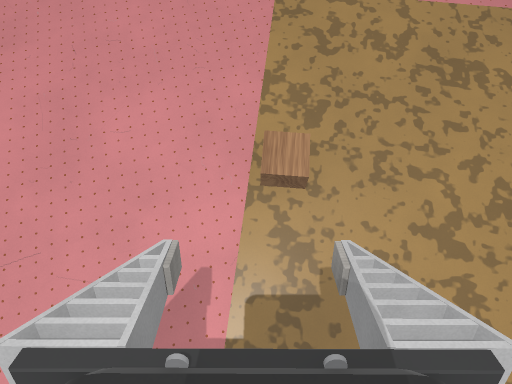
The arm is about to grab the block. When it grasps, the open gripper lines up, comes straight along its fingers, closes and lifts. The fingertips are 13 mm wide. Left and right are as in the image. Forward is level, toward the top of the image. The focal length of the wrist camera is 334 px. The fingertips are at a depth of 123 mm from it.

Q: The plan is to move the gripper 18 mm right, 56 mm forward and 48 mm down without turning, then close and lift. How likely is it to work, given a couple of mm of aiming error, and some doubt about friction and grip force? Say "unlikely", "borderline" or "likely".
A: unlikely
